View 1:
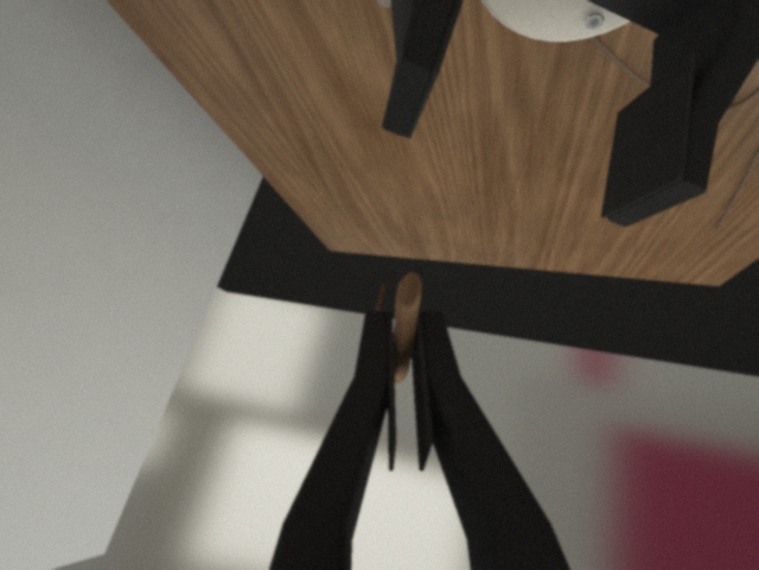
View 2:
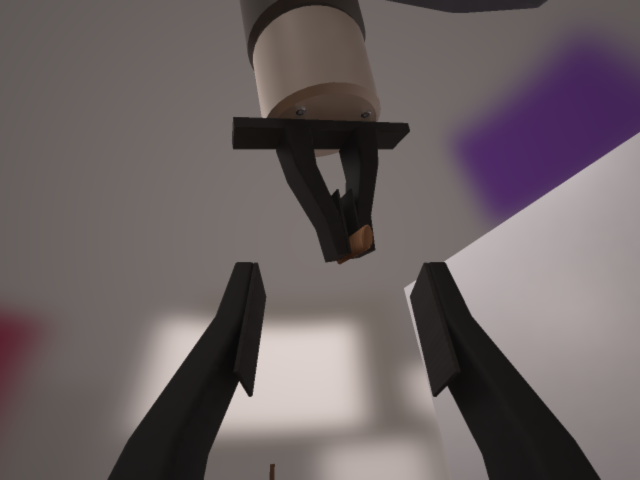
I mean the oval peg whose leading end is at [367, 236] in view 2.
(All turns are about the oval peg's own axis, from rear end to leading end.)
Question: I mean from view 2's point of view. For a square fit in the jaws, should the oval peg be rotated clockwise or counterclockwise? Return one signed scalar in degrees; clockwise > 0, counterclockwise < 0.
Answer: -15
